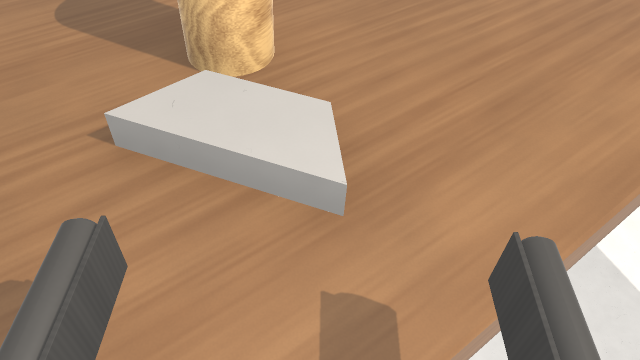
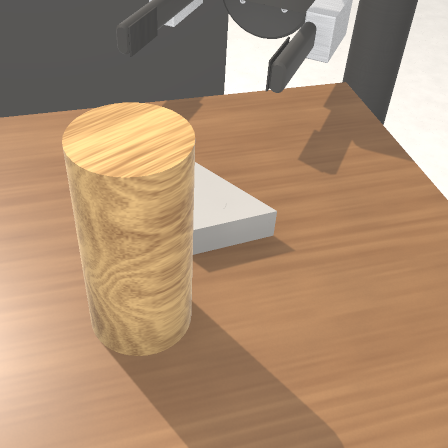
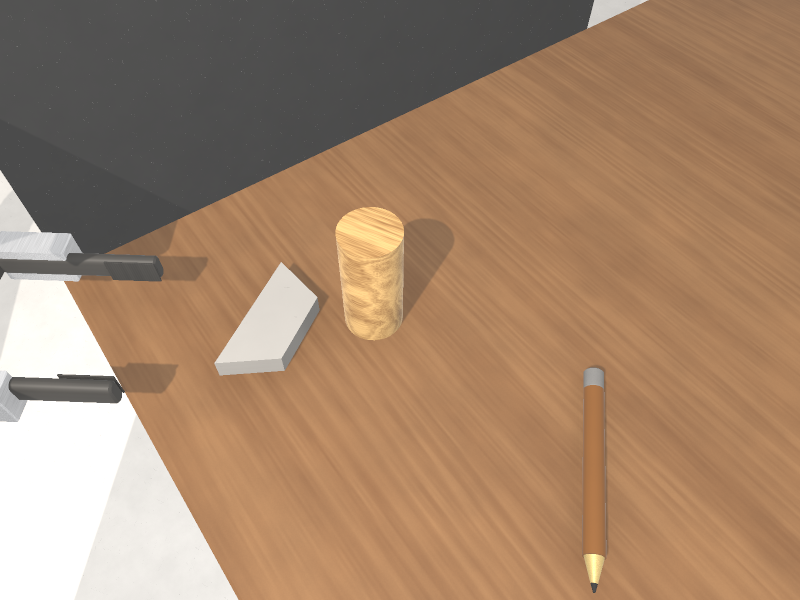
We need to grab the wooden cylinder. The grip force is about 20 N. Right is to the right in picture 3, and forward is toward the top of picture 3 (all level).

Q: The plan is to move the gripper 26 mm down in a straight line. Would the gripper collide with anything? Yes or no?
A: Yes
